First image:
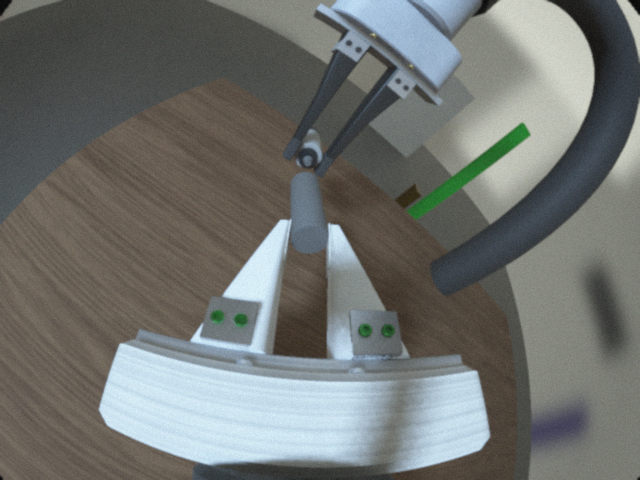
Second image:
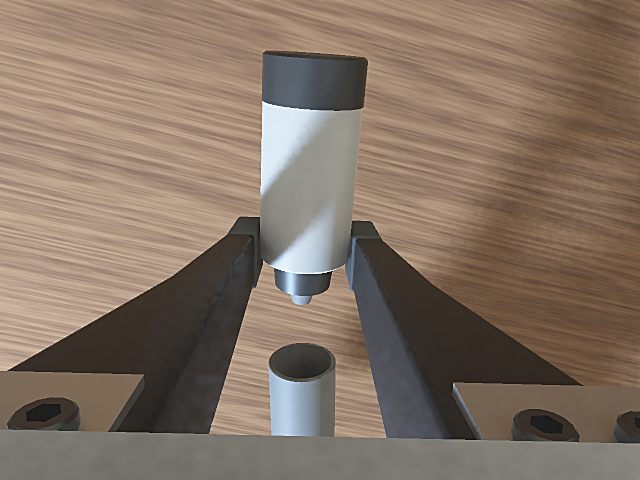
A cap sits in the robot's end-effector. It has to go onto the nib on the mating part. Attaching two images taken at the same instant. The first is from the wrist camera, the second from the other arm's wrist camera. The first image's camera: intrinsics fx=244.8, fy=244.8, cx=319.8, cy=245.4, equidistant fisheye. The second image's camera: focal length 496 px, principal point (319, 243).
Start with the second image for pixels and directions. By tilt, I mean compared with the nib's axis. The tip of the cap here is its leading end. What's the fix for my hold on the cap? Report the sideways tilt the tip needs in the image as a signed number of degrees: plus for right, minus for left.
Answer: 4°

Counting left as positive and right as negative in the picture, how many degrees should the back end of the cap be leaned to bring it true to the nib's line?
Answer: 4°

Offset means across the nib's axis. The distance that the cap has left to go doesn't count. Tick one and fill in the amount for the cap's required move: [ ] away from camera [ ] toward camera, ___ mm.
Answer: Toward camera, 5.2 mm

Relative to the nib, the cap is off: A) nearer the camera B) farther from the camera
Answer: B

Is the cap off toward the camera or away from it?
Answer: away

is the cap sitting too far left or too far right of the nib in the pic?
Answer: too far right

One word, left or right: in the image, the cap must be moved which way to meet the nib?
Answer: left

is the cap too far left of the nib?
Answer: no
